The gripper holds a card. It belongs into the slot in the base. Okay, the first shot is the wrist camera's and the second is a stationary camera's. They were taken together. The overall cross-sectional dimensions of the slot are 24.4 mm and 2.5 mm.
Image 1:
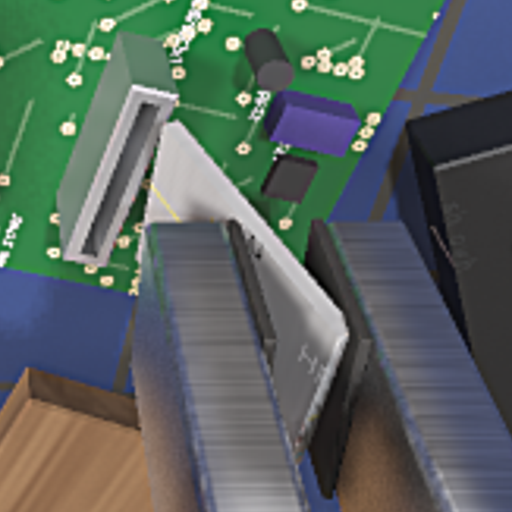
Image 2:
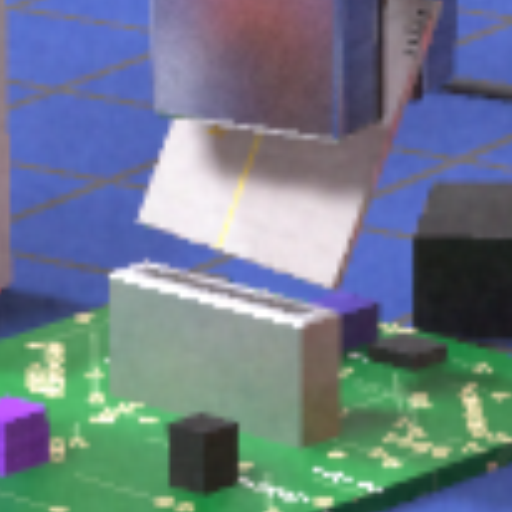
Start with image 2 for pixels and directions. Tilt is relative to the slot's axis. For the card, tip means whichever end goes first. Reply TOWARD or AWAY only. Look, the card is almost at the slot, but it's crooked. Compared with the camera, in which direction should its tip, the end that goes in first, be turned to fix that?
AWAY
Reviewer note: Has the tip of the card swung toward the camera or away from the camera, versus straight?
The tip has swung 18° toward the camera.
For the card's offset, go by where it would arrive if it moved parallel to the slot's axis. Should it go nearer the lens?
Yes
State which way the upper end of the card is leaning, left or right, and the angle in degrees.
Right, 20 degrees
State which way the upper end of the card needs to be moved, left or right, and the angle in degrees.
Left, 20 degrees
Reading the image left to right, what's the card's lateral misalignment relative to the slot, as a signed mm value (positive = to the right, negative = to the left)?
+1.5 mm
